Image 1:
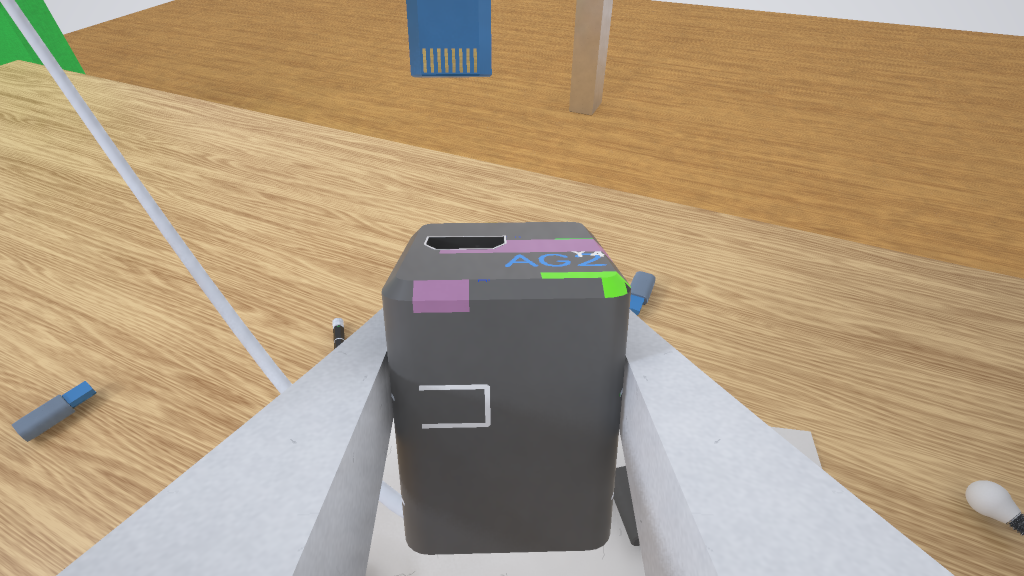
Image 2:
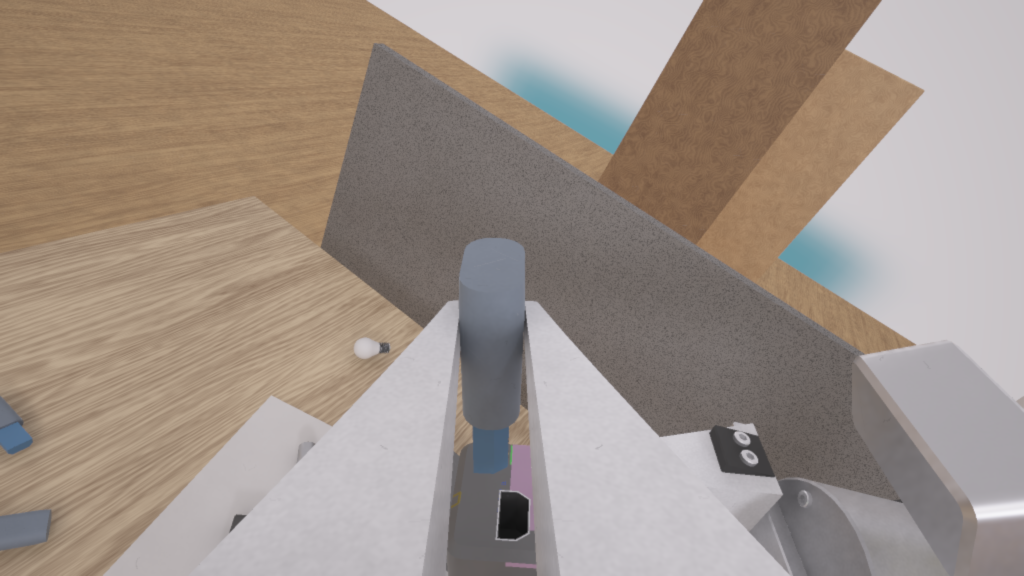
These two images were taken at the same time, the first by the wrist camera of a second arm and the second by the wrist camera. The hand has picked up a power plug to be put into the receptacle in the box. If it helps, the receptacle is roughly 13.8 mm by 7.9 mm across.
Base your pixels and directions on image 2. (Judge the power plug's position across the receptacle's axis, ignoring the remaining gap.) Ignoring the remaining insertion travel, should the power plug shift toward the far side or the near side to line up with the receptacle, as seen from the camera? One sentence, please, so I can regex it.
It should shift toward the far side.

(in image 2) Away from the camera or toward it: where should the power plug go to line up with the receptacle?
Away from it

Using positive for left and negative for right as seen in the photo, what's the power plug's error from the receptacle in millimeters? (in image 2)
+5.8 mm

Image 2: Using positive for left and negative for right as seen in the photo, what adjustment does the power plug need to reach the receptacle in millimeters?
-5.8 mm

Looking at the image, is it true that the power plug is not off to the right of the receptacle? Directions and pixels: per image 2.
Yes
